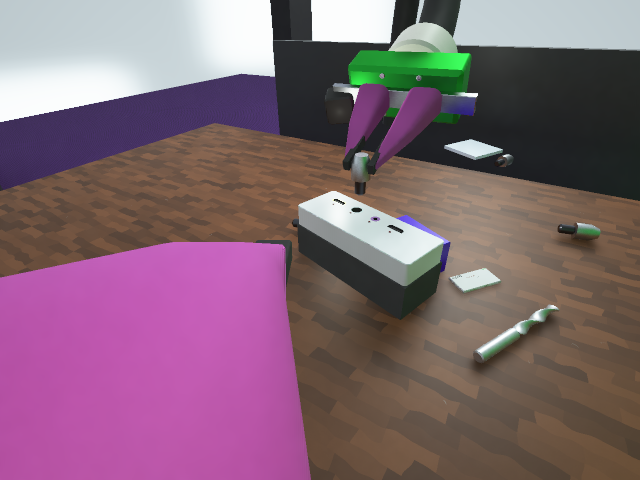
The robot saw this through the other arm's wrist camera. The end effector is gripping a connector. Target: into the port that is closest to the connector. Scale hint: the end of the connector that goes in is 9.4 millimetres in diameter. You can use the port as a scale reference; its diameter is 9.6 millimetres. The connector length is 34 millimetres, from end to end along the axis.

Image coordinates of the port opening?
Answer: [356, 209]
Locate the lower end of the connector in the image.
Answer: [359, 193]
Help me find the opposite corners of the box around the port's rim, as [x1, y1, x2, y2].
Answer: [351, 207, 362, 212]
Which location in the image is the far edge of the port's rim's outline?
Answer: [356, 207]
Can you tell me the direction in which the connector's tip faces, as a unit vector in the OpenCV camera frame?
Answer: [0.02, 0.84, 0.55]
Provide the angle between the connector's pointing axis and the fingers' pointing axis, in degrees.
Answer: 69
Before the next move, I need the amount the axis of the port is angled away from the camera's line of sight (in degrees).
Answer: 62
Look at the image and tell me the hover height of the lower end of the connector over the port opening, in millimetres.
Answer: 16.0
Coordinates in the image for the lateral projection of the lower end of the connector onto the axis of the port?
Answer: [357, 193]
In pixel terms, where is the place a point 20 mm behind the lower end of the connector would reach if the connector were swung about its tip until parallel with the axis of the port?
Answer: [360, 171]
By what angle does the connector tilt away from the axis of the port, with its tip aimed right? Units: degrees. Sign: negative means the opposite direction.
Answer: 0
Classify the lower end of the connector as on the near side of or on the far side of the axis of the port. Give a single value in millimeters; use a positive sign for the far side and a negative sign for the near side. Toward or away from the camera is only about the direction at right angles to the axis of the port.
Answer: -0.8
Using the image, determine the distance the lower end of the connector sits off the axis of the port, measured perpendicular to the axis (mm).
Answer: 2.3
